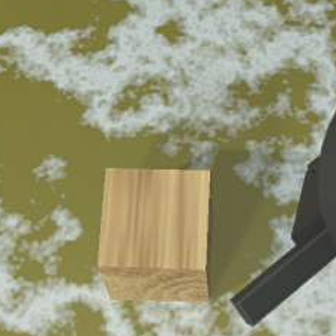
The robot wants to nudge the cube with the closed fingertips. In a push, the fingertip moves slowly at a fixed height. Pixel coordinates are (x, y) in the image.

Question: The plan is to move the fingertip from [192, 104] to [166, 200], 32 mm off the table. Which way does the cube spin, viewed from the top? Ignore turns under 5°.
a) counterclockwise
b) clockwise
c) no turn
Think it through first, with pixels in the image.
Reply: In the image, it goes mostly down.
The center of mass is at [158, 237]. Projected to the push's height, it's at [157, 228].
The push's line passes through the center of mass.
Pushing down, through the center of mass, slides it with almost no turn.
Answer: c
